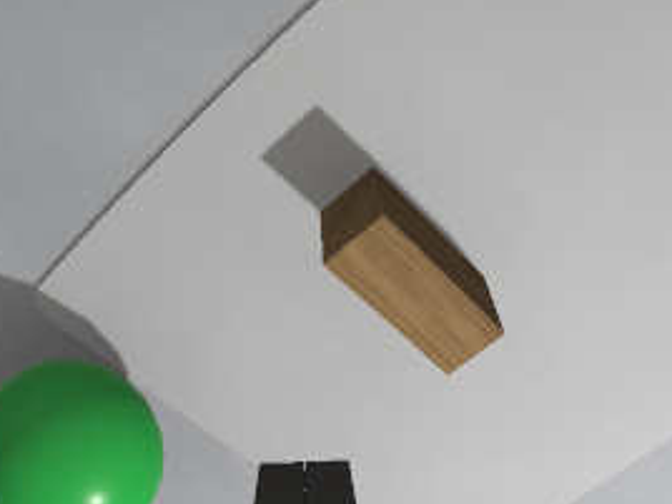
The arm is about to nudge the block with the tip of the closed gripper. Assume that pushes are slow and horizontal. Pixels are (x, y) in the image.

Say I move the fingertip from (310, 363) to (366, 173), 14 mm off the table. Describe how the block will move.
It slides, and turns clockwise by about 40° (seen from above).
